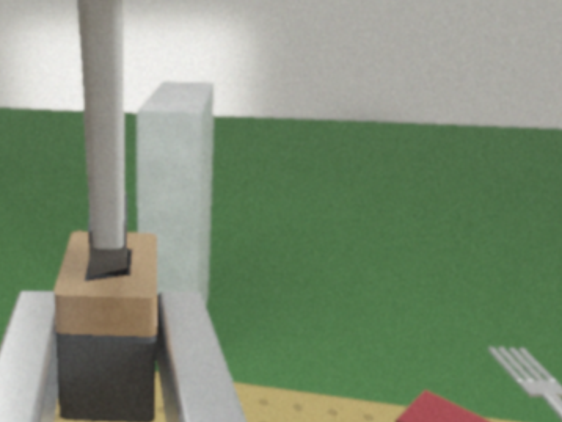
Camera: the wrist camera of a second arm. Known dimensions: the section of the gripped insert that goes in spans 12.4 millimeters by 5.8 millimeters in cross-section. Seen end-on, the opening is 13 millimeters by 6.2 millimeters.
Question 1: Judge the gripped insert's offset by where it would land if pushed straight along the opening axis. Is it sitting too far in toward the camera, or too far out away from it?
Too far in toward the camera

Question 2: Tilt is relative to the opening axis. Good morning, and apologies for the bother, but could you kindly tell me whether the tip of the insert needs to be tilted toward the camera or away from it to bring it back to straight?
Toward

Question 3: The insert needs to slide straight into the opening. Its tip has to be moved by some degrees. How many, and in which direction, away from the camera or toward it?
12 degrees, toward the camera.

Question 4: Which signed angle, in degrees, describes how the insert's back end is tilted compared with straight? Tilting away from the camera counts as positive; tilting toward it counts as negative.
-12°
